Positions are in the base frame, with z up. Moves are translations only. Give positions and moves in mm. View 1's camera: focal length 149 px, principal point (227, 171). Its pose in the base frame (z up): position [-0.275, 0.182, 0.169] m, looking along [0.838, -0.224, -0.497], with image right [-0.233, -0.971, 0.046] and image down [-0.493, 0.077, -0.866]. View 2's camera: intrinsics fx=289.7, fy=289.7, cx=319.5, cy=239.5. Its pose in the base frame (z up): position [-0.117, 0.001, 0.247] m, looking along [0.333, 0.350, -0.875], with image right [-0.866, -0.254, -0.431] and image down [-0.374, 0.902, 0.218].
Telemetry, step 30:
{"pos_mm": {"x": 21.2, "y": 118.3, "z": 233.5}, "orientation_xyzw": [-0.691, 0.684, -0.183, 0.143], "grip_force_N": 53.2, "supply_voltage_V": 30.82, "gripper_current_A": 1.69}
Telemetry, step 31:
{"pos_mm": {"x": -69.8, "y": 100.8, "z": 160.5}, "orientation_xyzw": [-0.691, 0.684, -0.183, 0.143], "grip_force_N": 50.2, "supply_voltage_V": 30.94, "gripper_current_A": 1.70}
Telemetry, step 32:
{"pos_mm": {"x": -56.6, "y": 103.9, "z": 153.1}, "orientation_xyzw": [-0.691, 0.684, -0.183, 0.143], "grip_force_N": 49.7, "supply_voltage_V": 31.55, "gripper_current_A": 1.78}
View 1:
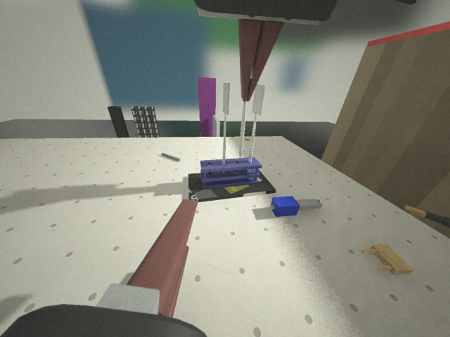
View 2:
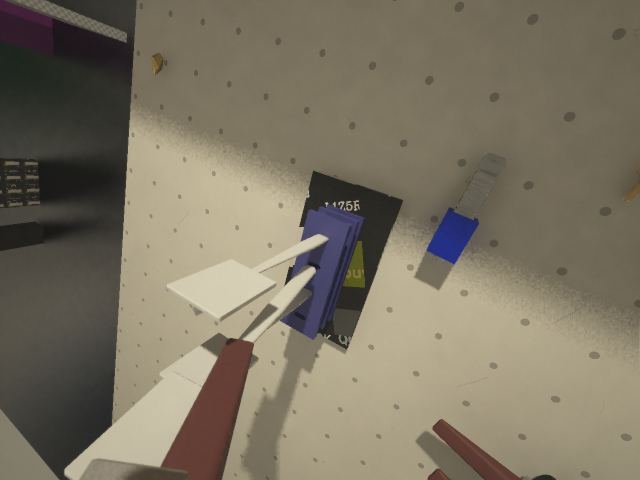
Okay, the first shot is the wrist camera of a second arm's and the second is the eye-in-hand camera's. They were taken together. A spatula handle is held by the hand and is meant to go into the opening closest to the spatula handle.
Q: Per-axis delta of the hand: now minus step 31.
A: {"x": 13.2, "y": 3.1, "z": -7.4}
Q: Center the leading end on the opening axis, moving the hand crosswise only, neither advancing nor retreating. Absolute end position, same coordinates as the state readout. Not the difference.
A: {"x": -53.5, "y": 108.3, "z": 153.1}
